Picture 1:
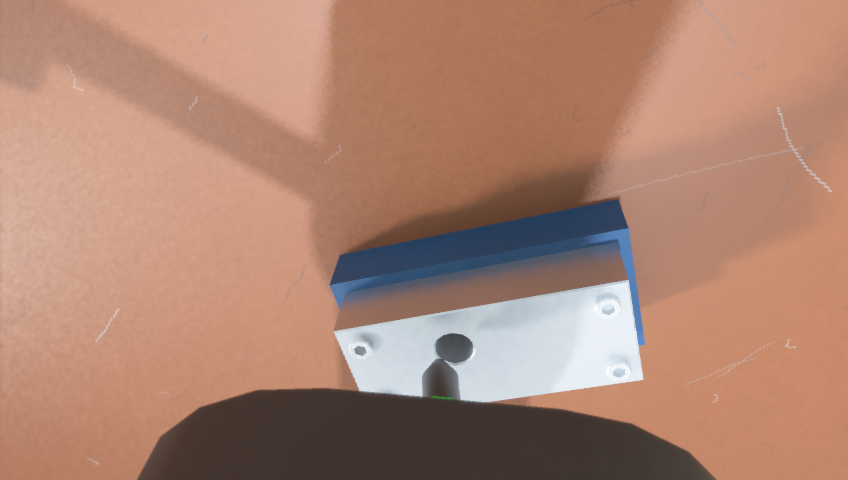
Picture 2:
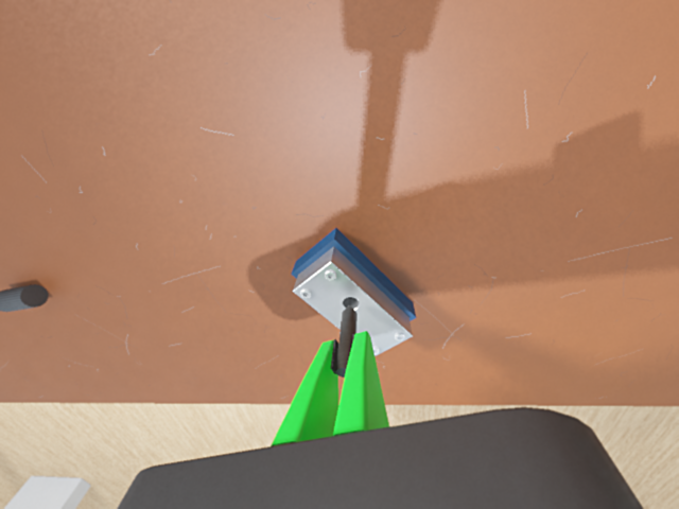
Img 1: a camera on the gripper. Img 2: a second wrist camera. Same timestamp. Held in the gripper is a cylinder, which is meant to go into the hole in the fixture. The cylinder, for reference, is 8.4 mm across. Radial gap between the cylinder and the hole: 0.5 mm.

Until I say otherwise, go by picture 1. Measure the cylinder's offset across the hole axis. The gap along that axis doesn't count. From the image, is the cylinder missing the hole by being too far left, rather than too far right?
Yes

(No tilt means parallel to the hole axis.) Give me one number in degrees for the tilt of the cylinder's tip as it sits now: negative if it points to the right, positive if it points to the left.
+6°

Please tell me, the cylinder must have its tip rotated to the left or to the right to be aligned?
To the right.

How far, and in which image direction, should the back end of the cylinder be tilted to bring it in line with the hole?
6° to the left

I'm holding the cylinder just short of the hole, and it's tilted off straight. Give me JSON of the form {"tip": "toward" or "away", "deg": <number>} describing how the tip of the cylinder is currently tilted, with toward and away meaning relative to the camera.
{"tip": "toward", "deg": 3}

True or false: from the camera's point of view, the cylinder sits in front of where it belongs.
True

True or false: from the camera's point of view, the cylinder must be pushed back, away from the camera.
True

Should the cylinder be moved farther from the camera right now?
Yes
